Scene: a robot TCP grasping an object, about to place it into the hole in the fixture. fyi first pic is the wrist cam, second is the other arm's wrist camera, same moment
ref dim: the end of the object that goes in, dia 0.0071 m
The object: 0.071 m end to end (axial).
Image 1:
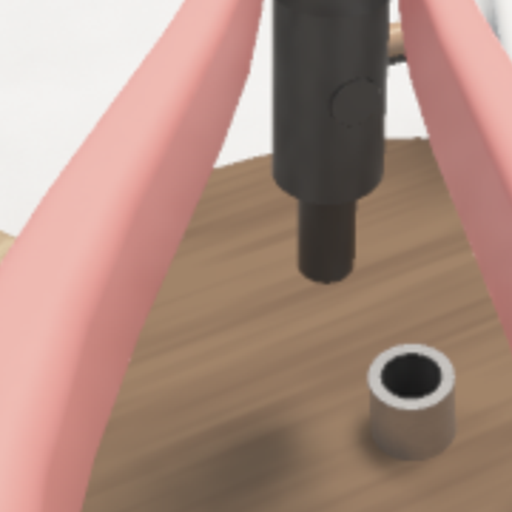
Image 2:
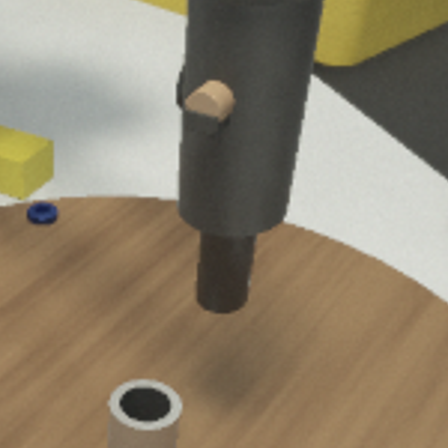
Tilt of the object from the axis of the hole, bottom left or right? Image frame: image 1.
Left
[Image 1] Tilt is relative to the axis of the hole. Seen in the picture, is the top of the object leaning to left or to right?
right
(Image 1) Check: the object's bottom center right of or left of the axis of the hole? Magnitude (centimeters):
1.0 cm left
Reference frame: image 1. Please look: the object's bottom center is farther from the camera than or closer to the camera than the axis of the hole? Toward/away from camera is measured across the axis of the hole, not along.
Farther
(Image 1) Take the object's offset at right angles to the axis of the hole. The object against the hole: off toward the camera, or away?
away
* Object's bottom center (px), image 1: [325, 264]
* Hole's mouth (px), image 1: [411, 375]
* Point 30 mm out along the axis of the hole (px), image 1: [402, 180]
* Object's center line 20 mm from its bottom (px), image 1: [328, 128]
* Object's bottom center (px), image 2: [221, 298]
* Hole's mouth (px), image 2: [145, 403]
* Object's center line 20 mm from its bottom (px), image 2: [236, 162]
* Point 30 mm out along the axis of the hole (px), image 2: [163, 225]
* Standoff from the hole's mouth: 1.7 cm
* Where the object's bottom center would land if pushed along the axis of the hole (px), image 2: [205, 388]
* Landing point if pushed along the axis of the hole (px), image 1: [333, 370]
